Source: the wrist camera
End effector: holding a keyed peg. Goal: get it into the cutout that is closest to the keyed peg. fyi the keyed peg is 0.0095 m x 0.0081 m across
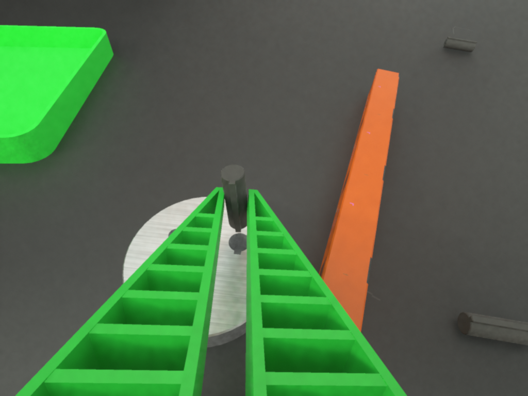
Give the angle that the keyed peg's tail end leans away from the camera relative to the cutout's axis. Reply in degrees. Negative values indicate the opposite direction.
3

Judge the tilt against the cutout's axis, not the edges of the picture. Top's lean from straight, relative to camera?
3° away from the camera.

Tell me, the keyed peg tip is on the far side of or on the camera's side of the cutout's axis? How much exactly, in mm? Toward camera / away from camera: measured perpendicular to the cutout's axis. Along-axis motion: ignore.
Far side, 4 mm

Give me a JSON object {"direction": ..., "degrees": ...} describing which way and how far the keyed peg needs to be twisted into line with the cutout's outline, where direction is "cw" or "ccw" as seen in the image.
{"direction": "cw", "degrees": 6}

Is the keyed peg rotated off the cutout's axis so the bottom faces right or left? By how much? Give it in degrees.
Right, 4 deg

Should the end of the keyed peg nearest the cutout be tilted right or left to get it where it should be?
left

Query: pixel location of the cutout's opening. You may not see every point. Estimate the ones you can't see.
(239, 242)

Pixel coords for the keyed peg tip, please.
(238, 221)

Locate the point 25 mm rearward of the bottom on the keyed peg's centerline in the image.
(233, 175)

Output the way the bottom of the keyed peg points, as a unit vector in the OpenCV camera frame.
[0.02, 0.68, 0.74]

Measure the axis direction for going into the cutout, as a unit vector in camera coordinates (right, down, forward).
[-0.04, 0.65, 0.76]

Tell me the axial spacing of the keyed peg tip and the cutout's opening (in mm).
9 mm

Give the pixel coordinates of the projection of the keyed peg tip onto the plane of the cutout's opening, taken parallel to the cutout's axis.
(239, 233)

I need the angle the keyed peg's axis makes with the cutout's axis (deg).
4 deg
